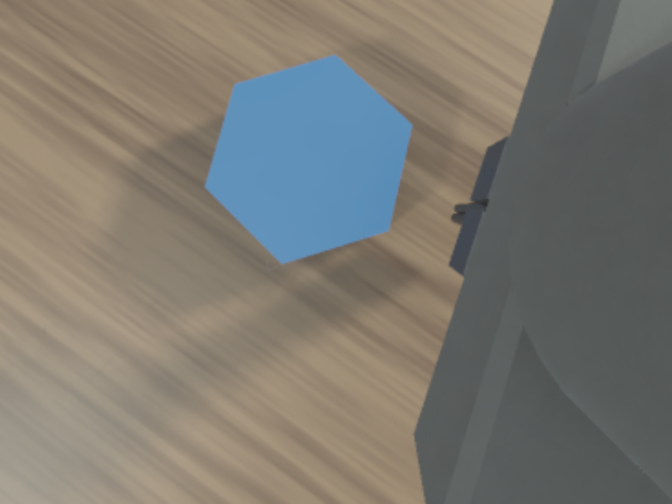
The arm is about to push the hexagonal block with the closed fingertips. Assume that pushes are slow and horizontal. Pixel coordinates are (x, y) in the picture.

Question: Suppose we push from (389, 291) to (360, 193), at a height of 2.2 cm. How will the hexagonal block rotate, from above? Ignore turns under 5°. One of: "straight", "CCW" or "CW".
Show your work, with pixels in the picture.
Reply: In the picture, it goes mostly up.
The center of mass is at (314, 159).
The push's line passes right of the center of mass.
Pushing up, right of the center of mass, turns it counterclockwise.
Answer: CCW
